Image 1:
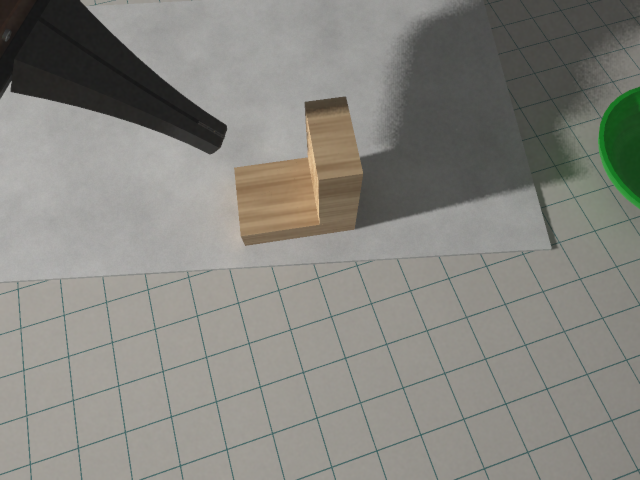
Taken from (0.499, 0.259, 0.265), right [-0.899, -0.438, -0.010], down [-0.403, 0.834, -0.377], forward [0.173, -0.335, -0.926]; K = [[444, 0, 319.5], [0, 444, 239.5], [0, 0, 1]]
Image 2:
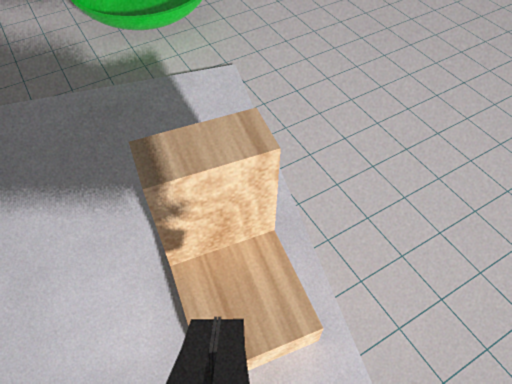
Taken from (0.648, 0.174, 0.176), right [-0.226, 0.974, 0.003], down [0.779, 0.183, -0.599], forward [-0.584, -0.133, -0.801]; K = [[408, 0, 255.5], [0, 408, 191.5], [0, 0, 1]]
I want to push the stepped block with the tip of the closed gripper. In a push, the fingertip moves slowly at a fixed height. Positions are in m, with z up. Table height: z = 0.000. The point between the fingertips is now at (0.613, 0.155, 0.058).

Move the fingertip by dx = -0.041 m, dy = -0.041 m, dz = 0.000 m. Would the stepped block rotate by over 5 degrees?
Yes.

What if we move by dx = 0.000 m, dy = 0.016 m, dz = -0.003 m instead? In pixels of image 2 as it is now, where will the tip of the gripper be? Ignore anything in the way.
(272, 349)

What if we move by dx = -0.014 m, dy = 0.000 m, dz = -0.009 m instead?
(232, 299)
